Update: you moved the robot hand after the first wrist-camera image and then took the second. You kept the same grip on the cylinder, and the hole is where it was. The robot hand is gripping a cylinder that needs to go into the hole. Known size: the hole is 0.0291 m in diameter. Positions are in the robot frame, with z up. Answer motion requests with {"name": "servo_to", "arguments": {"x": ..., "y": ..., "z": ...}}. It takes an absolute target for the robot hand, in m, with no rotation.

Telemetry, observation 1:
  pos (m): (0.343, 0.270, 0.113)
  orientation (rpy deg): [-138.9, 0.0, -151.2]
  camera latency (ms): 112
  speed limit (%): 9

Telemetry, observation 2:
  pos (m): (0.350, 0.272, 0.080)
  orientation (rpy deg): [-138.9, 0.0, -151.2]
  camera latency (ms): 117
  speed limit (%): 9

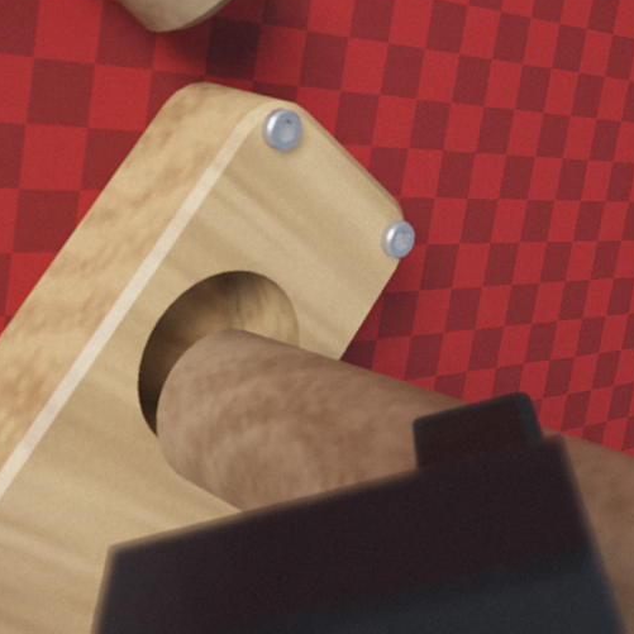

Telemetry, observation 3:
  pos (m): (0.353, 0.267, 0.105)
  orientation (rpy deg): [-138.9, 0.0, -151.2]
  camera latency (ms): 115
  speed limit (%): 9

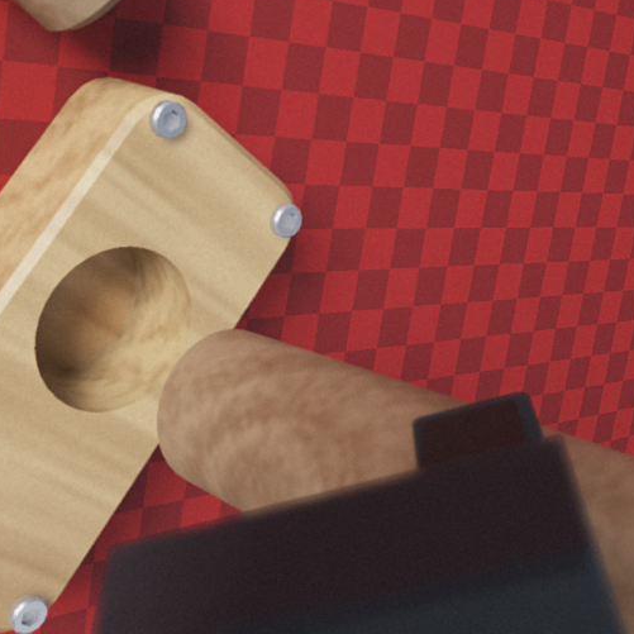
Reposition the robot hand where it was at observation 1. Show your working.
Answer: Now at (0.353, 0.267, 0.105)
Move by (-0.010, 0.003, 0.008)
x: 0.353 - 0.010 = 0.343
y: 0.267 + 0.003 = 0.270
z: 0.105 + 0.008 = 0.113
Answer: {"name": "servo_to", "arguments": {"x": 0.343, "y": 0.270, "z": 0.113}}
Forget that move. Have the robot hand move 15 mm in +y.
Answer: {"name": "servo_to", "arguments": {"x": 0.353, "y": 0.282, "z": 0.105}}
